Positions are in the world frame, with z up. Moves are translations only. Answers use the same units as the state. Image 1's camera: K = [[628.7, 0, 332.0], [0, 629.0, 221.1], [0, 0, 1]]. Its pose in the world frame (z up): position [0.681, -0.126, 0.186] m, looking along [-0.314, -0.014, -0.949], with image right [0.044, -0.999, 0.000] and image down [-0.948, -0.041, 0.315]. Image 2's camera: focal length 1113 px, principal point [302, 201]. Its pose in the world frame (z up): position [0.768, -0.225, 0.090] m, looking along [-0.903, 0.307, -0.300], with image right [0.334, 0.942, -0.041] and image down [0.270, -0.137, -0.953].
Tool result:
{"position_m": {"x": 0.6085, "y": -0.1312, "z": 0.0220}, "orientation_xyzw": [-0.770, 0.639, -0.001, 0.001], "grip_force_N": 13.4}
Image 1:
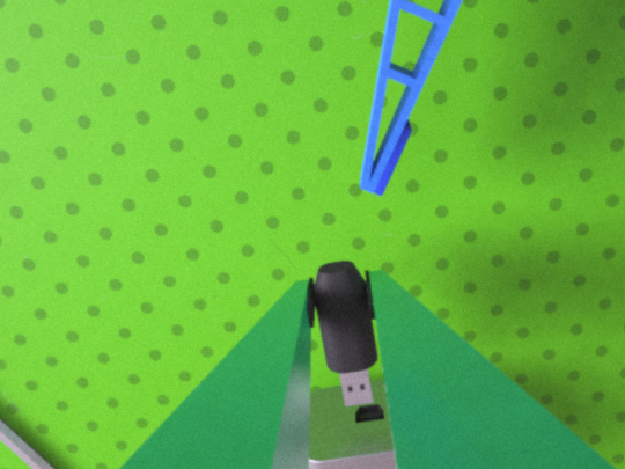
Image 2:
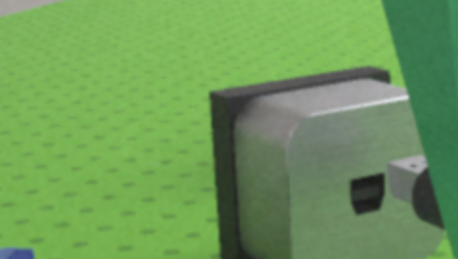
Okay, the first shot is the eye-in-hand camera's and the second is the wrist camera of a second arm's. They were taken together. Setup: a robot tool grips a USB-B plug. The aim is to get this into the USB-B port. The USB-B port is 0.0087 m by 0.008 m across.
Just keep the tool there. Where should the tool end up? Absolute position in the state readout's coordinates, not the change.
{"x": 0.6085, "y": -0.1312, "z": 0.0220}
